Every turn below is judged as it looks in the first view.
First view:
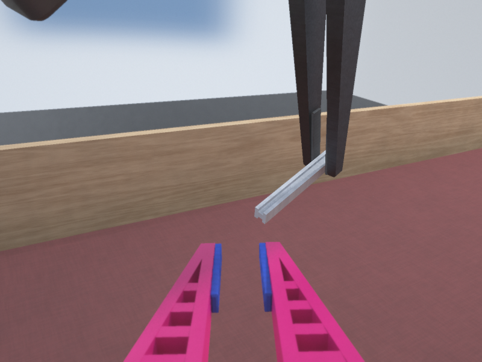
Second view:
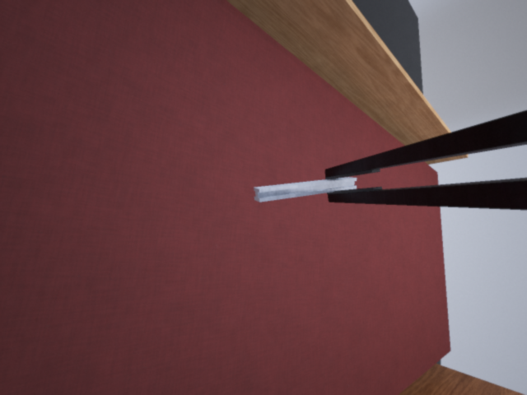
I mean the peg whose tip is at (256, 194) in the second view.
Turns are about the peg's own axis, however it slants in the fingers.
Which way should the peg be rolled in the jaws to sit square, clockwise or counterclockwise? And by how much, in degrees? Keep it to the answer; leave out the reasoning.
Counterclockwise, 11 degrees
